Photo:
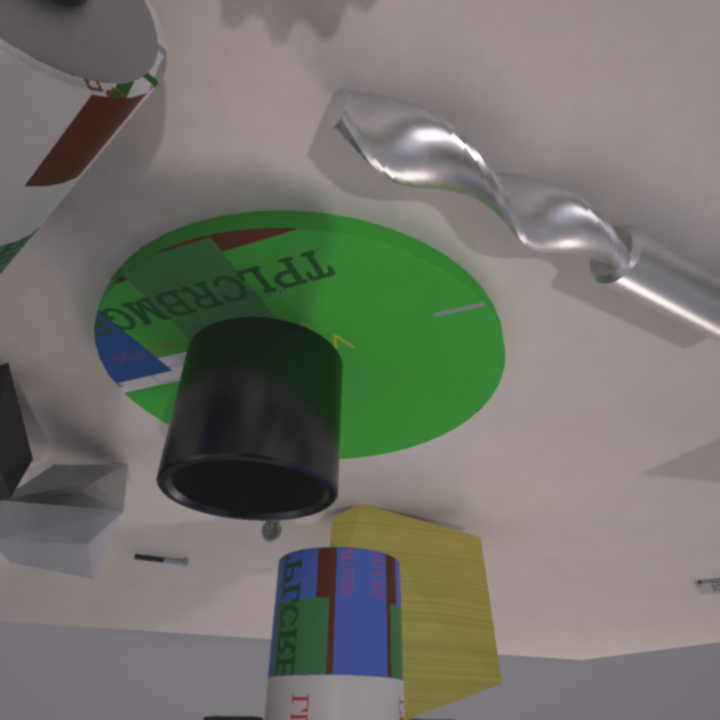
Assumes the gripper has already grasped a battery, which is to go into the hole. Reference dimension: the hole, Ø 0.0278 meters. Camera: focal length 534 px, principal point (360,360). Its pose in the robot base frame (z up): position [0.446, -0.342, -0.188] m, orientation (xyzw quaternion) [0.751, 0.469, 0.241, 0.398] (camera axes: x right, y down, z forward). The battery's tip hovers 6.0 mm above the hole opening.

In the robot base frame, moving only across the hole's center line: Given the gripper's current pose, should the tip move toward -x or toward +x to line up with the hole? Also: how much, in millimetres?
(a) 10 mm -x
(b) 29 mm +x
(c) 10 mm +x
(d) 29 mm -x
d
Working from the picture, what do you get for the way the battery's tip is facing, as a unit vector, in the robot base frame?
[0.00, 0.00, -1.00]
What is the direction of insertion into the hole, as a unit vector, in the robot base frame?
[0.00, 0.00, -1.00]
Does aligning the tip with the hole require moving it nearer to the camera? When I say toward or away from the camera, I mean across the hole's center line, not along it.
yes
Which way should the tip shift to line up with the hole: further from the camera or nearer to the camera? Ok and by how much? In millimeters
23 mm nearer
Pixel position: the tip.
(339,562)
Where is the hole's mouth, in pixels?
(248,493)
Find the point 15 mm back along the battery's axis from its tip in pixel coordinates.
(337,640)
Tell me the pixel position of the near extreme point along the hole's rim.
(244,462)
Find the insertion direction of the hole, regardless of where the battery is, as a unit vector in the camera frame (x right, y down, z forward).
[0.01, -0.82, 0.57]
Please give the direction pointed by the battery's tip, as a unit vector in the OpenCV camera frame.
[0.01, -0.82, 0.57]
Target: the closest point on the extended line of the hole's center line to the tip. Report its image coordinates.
(244,525)
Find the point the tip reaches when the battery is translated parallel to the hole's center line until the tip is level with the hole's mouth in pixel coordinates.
(340,534)
